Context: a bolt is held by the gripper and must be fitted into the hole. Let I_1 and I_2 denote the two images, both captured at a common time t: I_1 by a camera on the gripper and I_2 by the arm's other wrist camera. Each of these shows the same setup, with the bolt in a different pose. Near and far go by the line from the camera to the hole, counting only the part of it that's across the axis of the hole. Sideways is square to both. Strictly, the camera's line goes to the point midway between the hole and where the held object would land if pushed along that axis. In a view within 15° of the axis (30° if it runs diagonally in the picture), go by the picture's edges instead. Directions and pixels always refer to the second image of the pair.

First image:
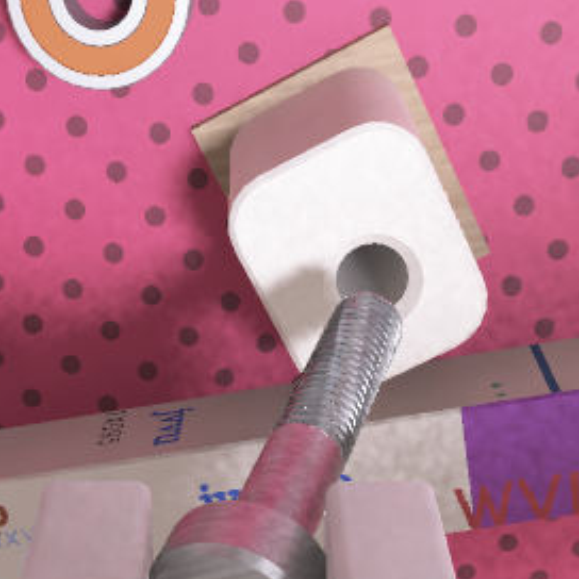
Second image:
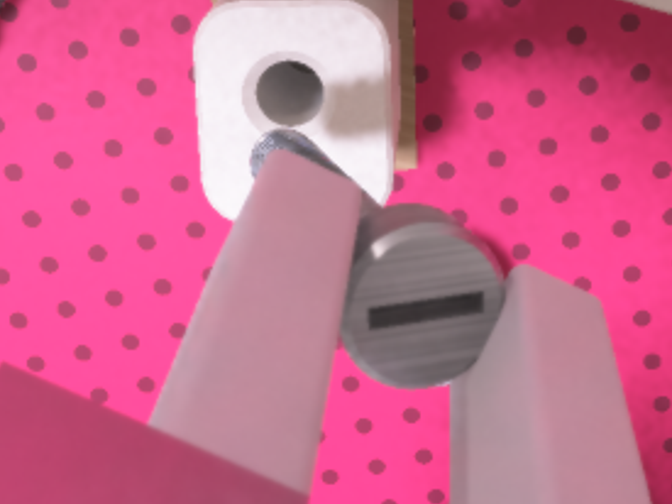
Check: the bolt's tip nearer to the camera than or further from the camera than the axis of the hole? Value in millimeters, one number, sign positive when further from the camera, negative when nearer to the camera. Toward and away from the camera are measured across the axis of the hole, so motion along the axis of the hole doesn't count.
2.5
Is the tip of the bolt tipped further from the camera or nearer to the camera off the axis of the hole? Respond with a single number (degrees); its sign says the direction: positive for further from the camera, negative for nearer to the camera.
8.8
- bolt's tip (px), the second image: [282, 160]
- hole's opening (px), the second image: [288, 96]
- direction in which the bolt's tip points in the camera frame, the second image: [-0.34, -0.26, 0.90]
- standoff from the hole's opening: 23.6 mm

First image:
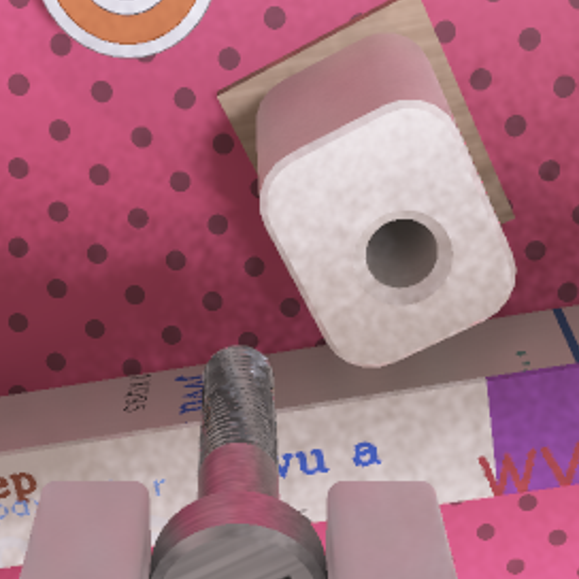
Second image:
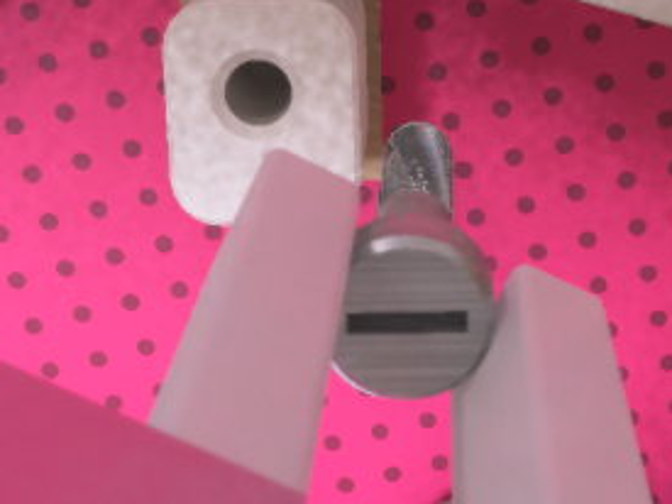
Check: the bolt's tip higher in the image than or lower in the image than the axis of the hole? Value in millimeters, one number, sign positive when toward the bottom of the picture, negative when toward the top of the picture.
3.9
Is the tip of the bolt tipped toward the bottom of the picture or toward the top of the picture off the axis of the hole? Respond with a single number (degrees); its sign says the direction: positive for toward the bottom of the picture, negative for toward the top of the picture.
-3.2
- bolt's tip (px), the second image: [418, 153]
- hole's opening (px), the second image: [257, 95]
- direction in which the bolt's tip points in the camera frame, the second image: [0.00, -0.30, 0.95]
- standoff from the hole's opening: 23.7 mm
